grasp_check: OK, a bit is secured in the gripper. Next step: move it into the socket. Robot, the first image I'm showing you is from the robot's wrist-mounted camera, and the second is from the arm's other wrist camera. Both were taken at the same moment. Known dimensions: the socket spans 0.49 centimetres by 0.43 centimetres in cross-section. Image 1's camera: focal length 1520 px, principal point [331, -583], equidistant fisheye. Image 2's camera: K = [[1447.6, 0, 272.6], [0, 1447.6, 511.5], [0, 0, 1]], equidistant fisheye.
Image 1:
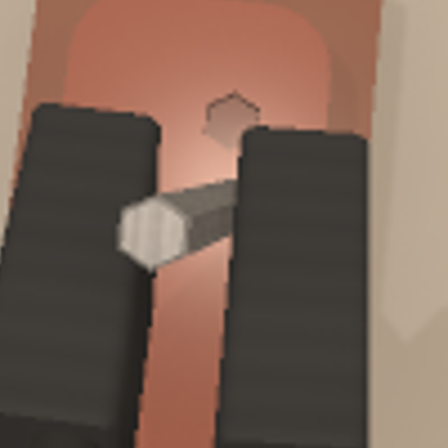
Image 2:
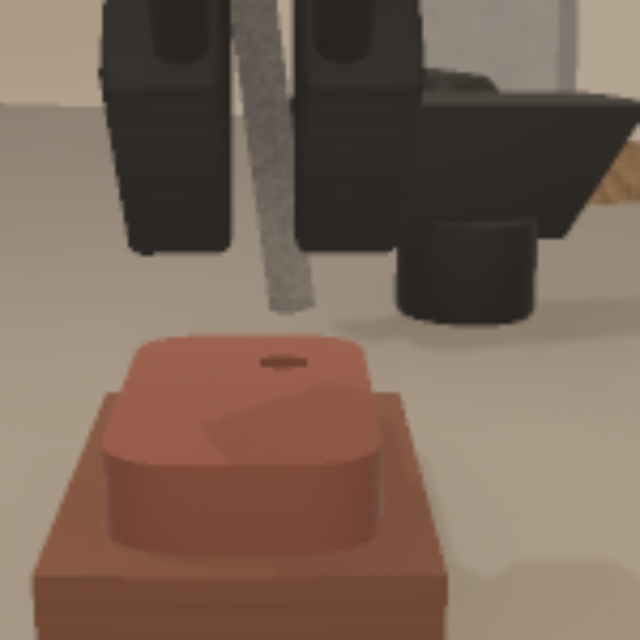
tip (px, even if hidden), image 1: [233, 205]
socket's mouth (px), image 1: [232, 121]
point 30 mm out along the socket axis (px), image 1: [230, 97]
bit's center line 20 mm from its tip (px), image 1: [193, 219]
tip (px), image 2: [292, 306]
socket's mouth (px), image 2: [283, 362]
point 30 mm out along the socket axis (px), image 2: [281, 29]
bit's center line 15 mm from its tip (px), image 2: [270, 133]
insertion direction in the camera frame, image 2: [0.00, 0.93, 0.36]
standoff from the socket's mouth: 6.8 mm
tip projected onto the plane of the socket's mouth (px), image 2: [292, 383]
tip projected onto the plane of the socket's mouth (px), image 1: [233, 205]

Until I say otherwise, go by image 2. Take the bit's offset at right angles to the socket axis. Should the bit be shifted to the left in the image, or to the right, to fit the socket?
It should be shifted to the left.

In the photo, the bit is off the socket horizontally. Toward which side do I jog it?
The left side

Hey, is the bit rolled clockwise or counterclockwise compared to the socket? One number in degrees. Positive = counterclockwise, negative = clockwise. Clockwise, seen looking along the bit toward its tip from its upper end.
0.9

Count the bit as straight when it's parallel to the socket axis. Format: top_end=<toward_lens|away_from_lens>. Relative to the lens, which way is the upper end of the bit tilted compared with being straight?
top_end=toward_lens

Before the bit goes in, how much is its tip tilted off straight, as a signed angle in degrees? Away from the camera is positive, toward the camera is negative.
+3.3°

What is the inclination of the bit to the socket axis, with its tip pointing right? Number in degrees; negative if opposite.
7.0

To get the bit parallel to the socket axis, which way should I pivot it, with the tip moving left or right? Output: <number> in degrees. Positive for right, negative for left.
-7.0

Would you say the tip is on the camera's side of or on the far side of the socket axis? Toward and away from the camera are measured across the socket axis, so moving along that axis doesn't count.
camera's side

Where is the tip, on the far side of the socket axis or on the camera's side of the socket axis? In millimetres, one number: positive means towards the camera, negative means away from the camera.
6.9

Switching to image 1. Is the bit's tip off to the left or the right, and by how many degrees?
The right, 7.2°
